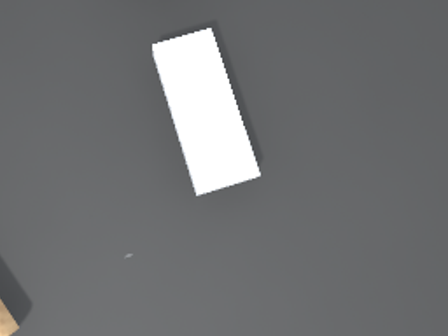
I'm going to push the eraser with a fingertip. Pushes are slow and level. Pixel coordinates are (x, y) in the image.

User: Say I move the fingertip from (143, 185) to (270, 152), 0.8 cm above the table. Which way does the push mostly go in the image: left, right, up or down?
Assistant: right

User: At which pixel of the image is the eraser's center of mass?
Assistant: (203, 112)

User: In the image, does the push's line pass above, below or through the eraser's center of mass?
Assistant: Below it

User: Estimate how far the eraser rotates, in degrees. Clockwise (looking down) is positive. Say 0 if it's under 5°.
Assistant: -55
